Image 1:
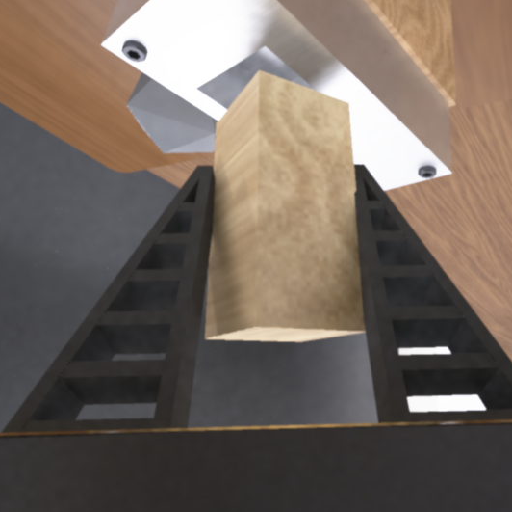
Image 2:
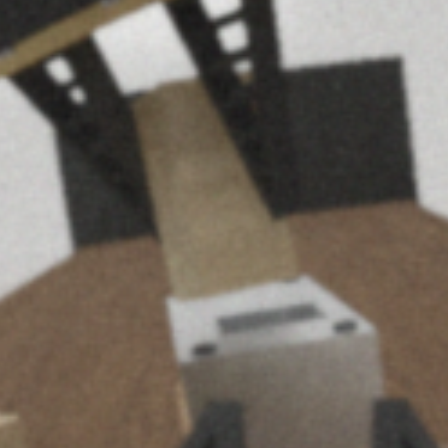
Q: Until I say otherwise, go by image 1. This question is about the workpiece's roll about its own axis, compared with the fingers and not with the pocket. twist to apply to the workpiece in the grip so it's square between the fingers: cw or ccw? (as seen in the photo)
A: ccw
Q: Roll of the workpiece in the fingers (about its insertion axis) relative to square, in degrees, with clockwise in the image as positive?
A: 30.1°
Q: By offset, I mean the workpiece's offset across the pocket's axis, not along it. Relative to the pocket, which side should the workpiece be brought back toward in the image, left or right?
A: Left
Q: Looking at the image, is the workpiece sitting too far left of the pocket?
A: No
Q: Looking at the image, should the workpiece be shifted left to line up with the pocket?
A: Yes
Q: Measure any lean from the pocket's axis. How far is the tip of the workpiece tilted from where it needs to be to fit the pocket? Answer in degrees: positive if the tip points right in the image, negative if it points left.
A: -7.4°
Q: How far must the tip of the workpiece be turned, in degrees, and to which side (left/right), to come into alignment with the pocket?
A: 7.4 degrees, right
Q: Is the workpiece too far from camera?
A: No
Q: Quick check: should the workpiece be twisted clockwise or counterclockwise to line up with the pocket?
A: clockwise
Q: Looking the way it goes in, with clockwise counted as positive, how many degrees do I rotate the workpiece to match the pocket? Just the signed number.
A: +17.4
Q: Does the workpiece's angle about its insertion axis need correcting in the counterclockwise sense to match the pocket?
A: No.
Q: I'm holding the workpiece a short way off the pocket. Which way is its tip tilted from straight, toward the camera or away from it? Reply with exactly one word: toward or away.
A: toward
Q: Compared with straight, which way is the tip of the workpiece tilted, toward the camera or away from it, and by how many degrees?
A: Toward the camera, 1.8°
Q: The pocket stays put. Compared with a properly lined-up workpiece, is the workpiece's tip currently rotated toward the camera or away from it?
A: The tip is rotated 1.8° toward the camera.
